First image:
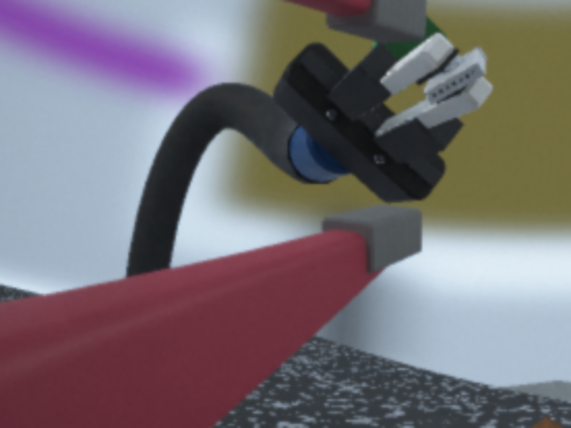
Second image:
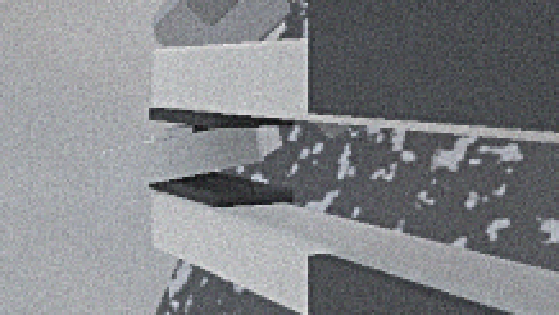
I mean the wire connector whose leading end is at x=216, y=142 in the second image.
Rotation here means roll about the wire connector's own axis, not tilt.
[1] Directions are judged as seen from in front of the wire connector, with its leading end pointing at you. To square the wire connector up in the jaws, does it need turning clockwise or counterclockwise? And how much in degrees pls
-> counterclockwise, 13 deg
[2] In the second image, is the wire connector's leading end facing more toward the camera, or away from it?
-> away
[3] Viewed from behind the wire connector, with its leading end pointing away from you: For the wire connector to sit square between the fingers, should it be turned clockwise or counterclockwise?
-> clockwise
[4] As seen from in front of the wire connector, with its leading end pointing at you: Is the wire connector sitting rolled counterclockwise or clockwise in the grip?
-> clockwise
